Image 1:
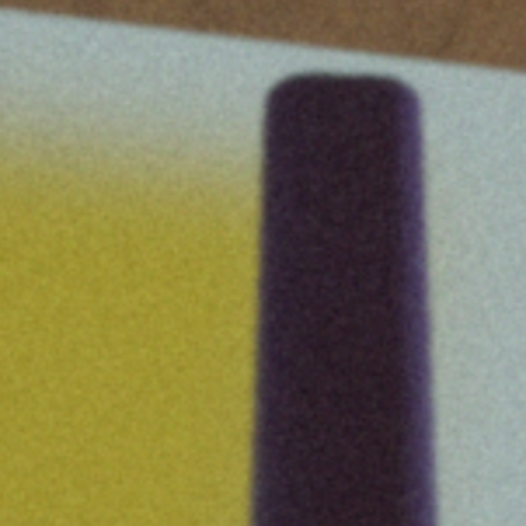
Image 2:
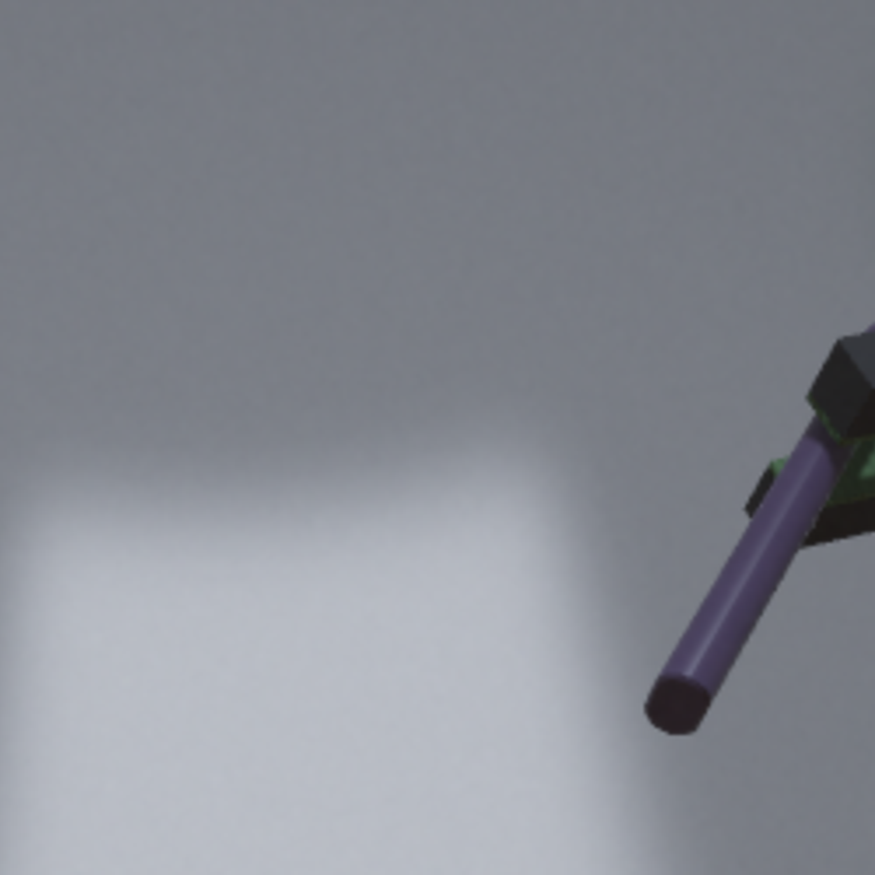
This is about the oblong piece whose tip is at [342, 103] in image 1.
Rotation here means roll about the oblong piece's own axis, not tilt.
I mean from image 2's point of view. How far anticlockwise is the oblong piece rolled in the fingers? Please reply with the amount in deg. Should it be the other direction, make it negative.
3
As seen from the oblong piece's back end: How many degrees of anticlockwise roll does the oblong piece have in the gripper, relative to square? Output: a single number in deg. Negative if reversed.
-3
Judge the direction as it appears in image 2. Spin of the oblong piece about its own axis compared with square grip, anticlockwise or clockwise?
Anticlockwise
